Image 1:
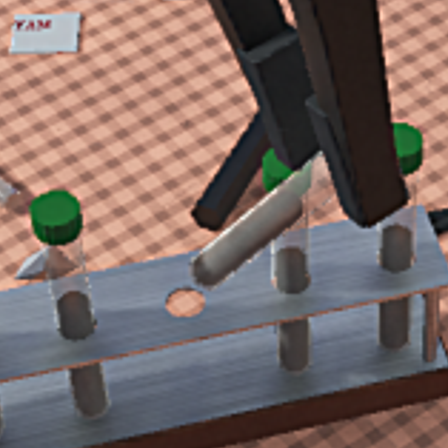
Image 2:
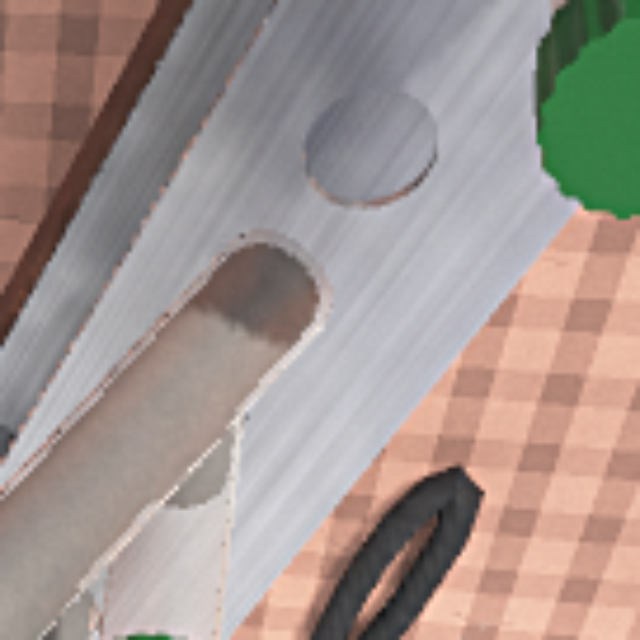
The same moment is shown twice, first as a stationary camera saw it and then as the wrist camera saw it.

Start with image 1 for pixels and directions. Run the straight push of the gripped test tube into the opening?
Not yet. Swing the gripped test tube's rear end 29 deg to the left and 20 deg away from the viewer, pivoting on its tip. Move the gripped test tube 6.5 mm to the left and 3.8 mm away from the viewer. Then guide it straight in.
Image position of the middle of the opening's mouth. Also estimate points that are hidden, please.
(185, 302)
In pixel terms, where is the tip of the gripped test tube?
(203, 273)
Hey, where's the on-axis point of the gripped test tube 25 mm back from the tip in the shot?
(243, 241)
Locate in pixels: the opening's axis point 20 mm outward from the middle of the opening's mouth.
(180, 258)
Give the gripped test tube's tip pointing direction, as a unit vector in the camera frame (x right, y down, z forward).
[-0.51, 0.37, 0.77]
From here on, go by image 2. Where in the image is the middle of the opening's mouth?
(369, 150)
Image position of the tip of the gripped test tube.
(282, 277)
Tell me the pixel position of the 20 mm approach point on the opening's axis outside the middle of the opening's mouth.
(364, 266)
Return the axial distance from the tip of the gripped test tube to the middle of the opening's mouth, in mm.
16.4
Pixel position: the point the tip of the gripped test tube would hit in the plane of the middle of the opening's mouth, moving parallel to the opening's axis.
(291, 182)
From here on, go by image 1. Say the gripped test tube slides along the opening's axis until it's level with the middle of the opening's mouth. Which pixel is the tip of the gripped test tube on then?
(207, 309)
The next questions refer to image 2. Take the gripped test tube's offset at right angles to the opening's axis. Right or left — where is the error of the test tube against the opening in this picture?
Left
